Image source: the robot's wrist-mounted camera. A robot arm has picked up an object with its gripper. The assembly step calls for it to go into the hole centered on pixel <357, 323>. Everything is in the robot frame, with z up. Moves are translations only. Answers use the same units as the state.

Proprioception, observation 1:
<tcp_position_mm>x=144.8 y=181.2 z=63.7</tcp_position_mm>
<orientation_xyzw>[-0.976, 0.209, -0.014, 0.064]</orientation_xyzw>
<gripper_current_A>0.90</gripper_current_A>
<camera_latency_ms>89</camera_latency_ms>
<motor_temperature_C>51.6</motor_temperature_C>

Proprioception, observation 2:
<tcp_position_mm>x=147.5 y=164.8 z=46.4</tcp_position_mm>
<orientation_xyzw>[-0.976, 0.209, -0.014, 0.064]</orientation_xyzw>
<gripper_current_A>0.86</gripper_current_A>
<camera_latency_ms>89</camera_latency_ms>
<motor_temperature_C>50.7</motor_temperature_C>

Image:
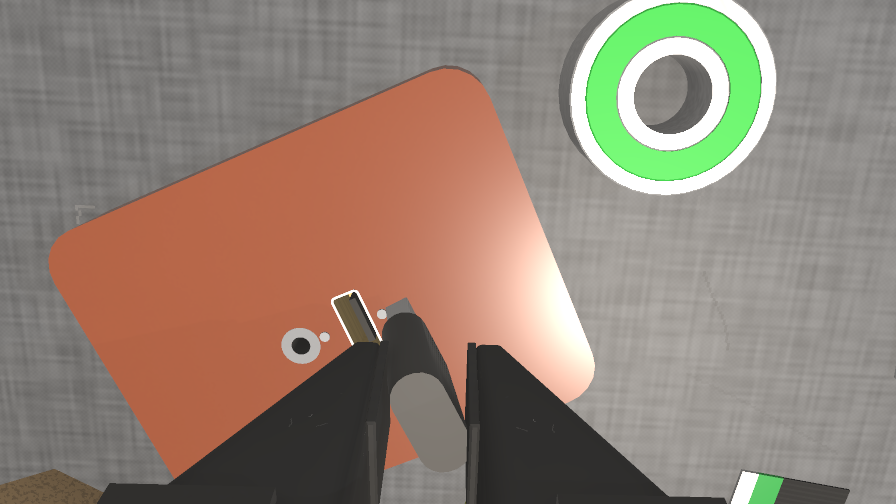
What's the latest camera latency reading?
89 ms
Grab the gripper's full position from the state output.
x=147.5 y=164.8 z=46.4
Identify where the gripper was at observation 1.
x=144.8 y=181.2 z=63.7
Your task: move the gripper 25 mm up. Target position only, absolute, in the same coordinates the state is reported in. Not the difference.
x=147.5 y=164.8 z=71.4
